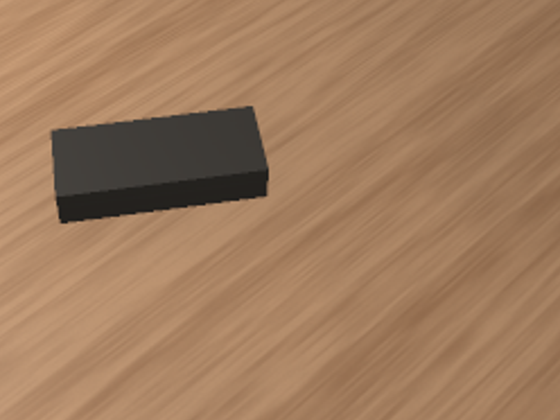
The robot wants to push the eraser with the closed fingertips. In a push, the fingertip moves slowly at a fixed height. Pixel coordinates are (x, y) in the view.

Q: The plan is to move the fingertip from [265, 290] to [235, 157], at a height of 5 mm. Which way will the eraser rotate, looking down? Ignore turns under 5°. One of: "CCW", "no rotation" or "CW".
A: CCW
